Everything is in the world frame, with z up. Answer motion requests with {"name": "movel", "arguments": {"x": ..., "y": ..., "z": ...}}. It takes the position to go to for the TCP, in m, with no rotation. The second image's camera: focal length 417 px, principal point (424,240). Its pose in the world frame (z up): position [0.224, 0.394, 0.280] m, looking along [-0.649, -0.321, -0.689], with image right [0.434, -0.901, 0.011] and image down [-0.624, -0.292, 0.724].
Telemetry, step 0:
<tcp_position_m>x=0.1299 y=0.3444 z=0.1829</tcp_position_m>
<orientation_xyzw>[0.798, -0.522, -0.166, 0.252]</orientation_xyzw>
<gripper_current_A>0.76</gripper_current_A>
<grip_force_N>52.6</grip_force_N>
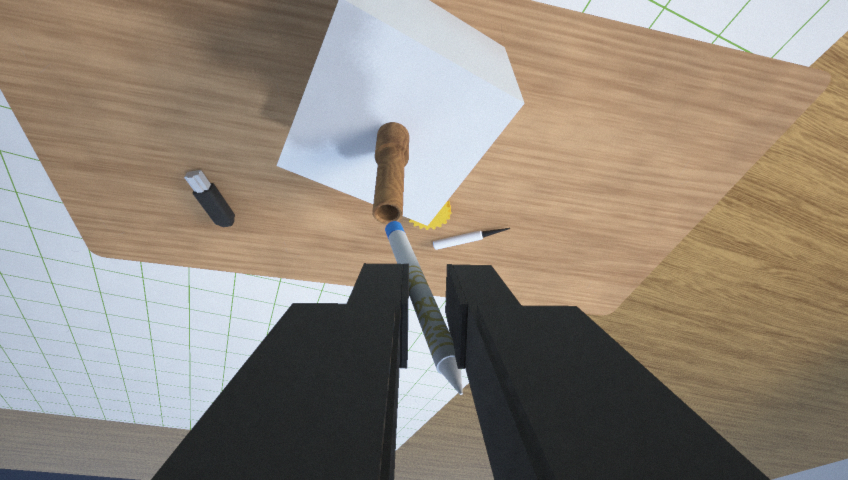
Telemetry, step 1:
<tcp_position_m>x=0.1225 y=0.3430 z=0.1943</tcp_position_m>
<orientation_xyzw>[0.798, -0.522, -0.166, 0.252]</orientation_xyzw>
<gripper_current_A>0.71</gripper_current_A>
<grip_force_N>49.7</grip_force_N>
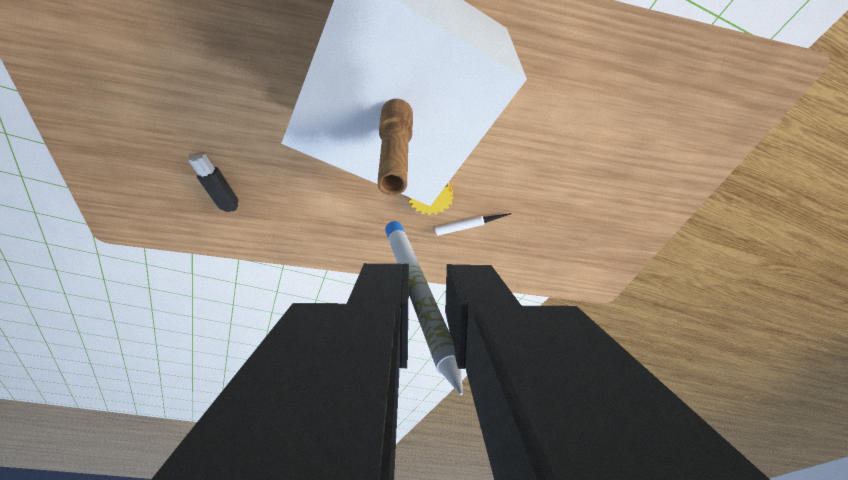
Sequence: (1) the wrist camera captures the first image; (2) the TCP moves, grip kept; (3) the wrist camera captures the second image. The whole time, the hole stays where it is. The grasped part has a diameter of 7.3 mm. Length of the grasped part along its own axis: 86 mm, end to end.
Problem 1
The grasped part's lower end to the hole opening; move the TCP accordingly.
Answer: {"name": "movel", "arguments": {"x": 0.1262, "y": 0.3460, "z": 0.1715}}

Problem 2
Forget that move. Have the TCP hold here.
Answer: {"name": "movel", "arguments": {"x": 0.1225, "y": 0.3430, "z": 0.1943}}
